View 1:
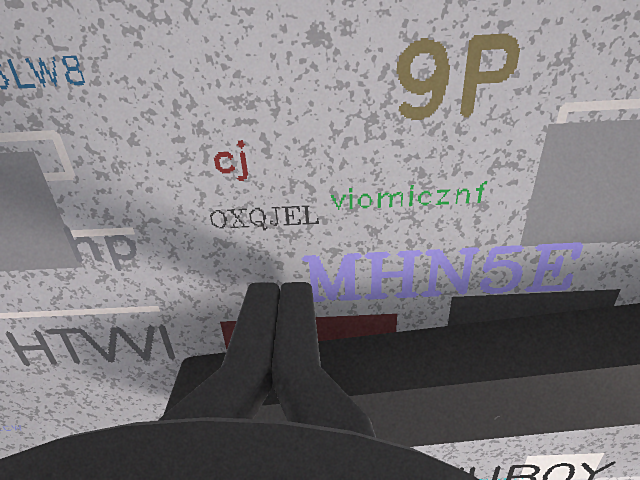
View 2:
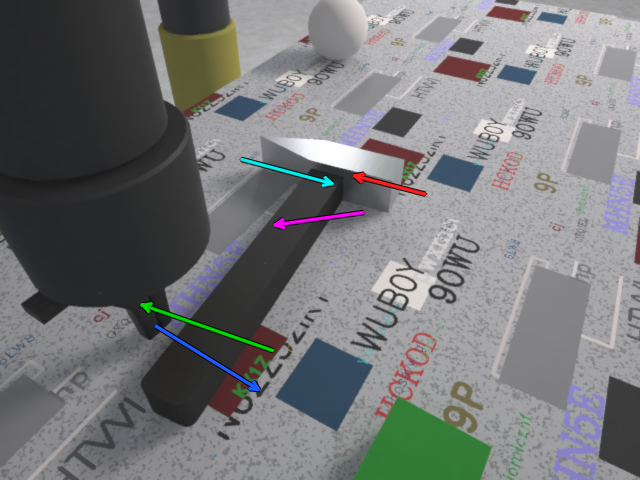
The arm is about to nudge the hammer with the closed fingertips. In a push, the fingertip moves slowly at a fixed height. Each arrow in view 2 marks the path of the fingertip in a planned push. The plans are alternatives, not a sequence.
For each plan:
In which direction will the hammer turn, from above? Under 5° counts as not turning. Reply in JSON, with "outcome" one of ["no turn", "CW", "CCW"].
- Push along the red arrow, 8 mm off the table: {"outcome": "CCW"}
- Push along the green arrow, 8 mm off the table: {"outcome": "CW"}
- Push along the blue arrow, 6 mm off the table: {"outcome": "CCW"}
